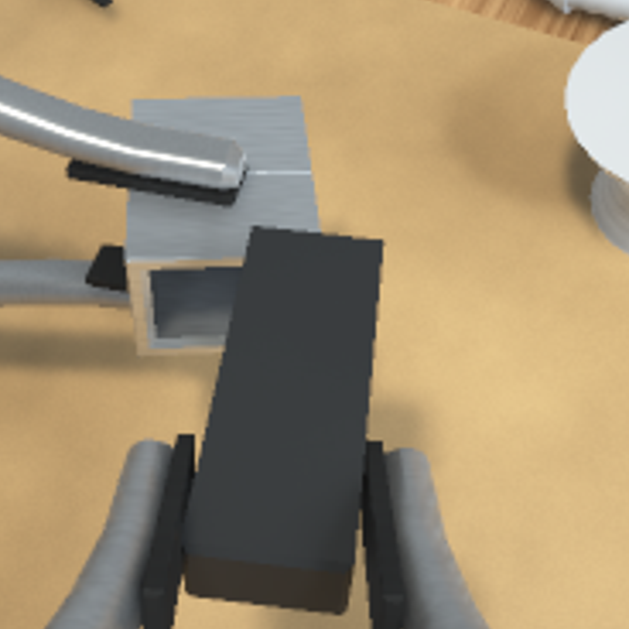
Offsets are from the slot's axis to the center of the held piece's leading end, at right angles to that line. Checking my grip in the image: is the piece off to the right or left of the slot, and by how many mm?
Right, 15.4 mm
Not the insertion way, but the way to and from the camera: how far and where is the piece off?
19.8 mm too close to the camera
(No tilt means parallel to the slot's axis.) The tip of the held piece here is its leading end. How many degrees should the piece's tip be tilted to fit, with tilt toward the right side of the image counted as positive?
-12°
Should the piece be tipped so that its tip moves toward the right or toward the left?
Its tip should move toward the left.
